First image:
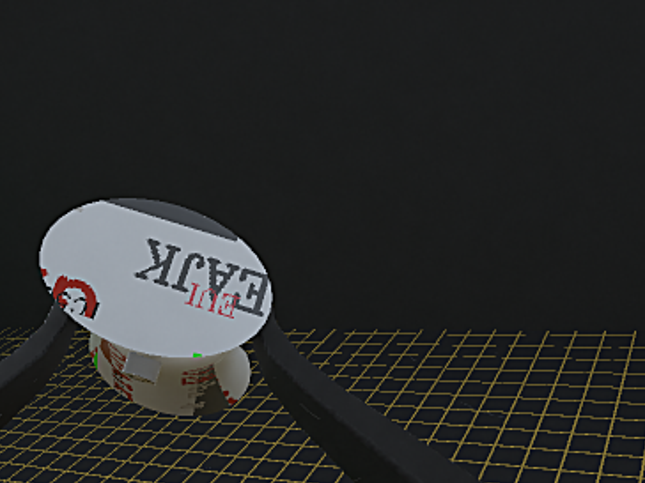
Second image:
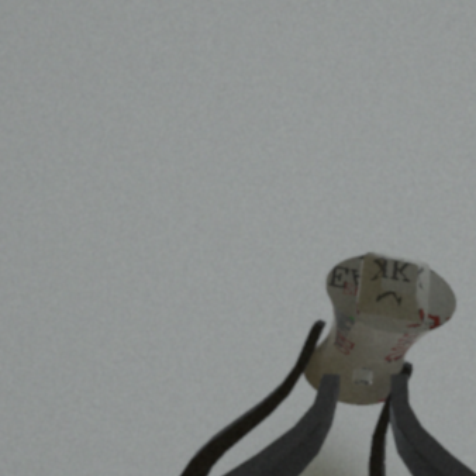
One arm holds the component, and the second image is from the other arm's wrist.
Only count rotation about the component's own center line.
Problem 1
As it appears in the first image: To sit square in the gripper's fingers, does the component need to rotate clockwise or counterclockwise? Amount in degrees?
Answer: counterclockwise, 17.8°
